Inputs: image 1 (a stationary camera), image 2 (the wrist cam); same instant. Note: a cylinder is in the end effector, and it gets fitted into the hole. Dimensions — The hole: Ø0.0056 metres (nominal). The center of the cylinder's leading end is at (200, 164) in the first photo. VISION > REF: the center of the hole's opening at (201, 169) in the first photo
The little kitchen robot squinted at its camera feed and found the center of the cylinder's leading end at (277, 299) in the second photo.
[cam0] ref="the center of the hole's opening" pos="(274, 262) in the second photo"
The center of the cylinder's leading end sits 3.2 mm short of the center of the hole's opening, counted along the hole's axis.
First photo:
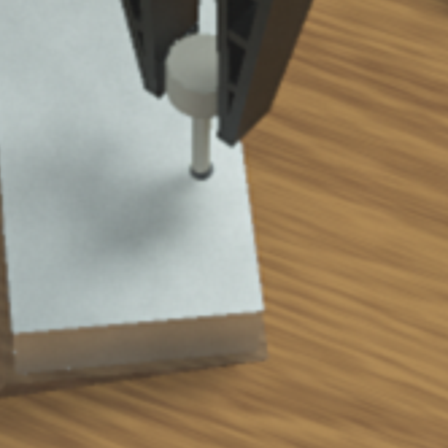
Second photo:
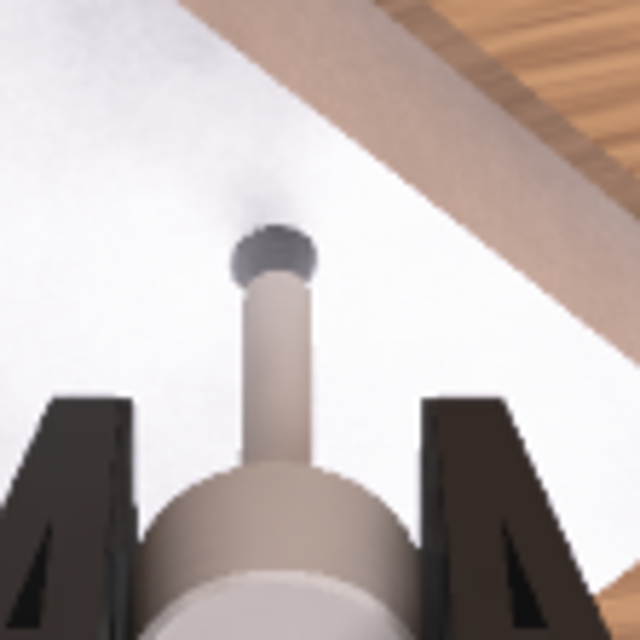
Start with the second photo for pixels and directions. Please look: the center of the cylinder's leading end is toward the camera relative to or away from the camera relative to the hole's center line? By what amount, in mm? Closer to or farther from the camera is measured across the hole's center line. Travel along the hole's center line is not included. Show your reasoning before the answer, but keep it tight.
The second photo: tip at (277, 299), hole at (274, 262)
The first photo: tip at (200, 164), hole at (201, 169)
Let g be the gap along the axis, d the offset away from the second photo's camera, and s the offset to the right in the second photo
s ≈ -0.1 mm
In the second photo it looks 2.4 mm out along the axis: 0.58 g + 0.81 d = 2.4
In the first photo it looks 1.1 mm out along the axis: 0.47 g - 0.78 d - 0.41 s = 1.1
Solving: g = 3.3 mm, d = 0.6 mm
=> Away, 0.6 mm
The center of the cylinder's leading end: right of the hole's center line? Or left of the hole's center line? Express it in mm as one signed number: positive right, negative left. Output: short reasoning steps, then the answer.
Tip at (277, 299), hole at (274, 262)
Gap along the axis ≈ 3.2 mm
Pushed straight in, it lands at (273, 270)
Its miss has a component of 1.7 px left
Scale that way ≈ 15.52 px/mm
Offset = 1.7 / 15.52 = 0.1 mm
=> -0.1
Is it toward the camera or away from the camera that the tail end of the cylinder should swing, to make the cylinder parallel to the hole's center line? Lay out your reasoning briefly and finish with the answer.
Tip at (277, 299)
30 mm back along its center line: (277, 584)
If it were straight, that would be at (323, 612)
The difference has a component of 32.4 px toward the camera
At about 13.38 px/mm, that's 32.4 / 13.38 = 2.4 mm
Its tail end leans asin(2.4 / 30) = 5° that way, so its tip points away from the camera
=> Away
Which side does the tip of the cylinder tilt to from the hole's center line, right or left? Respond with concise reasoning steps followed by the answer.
Tip at (277, 299)
30 mm back along its center line: (277, 584)
If it were straight, that would be at (323, 612)
The difference has a component of 41.5 px left
At about 17.82 px/mm, that's 41.5 / 17.82 = 2.3 mm
Its tail end leans asin(2.3 / 30) = 4° that way, so its tip points right
=> Right
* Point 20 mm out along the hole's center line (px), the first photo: (205, 128)
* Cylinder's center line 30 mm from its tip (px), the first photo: (202, 88)
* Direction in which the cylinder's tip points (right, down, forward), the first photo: [-0.07, 0.59, 0.80]
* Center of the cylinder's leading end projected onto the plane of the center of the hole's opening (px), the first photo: (199, 171)
